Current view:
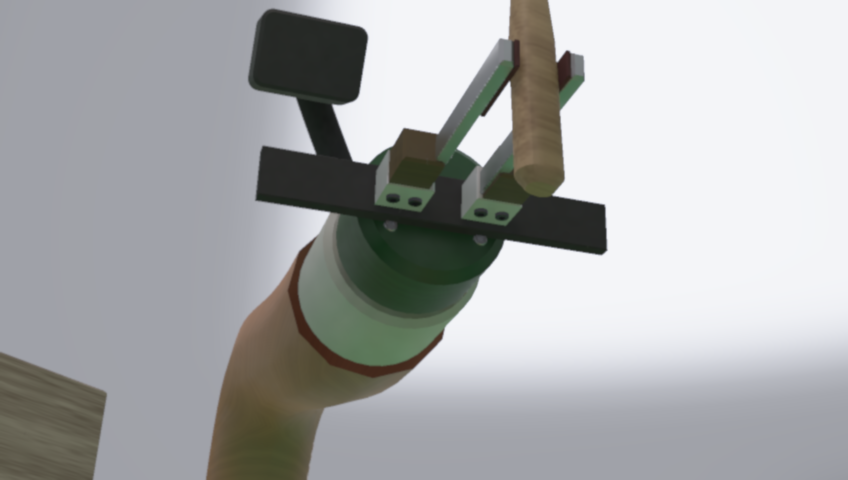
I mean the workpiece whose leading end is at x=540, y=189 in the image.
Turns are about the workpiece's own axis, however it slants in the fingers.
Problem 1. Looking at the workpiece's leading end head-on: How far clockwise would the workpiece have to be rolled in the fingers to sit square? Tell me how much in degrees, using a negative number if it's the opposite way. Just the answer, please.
-13
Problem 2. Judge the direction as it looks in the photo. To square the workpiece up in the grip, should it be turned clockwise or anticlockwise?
Anticlockwise
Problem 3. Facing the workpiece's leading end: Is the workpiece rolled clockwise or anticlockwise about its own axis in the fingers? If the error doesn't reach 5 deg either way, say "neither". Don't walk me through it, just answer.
Clockwise
